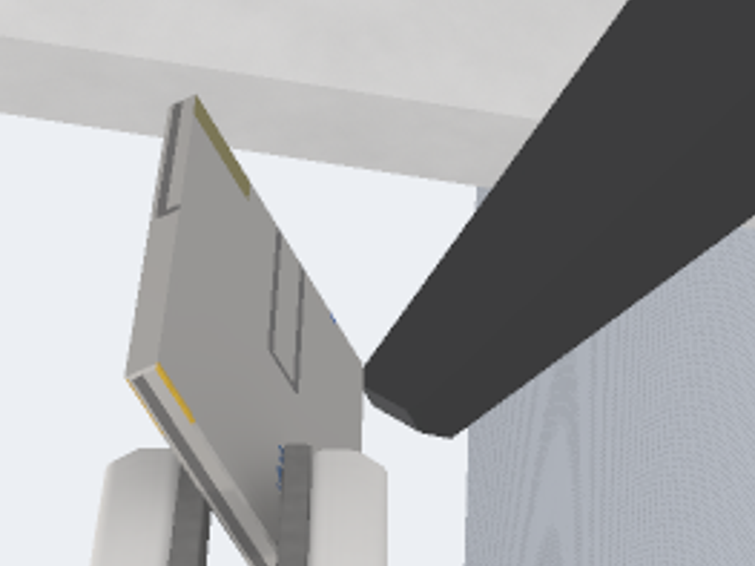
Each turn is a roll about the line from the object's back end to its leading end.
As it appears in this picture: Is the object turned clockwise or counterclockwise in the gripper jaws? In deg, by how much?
27° counterclockwise

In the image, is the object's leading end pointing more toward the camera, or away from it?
away

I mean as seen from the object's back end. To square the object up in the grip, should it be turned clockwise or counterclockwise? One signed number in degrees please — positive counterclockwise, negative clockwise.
-27

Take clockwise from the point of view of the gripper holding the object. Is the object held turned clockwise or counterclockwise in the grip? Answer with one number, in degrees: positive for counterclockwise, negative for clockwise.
27

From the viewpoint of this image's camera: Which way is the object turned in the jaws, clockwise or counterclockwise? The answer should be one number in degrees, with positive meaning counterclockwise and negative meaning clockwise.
27
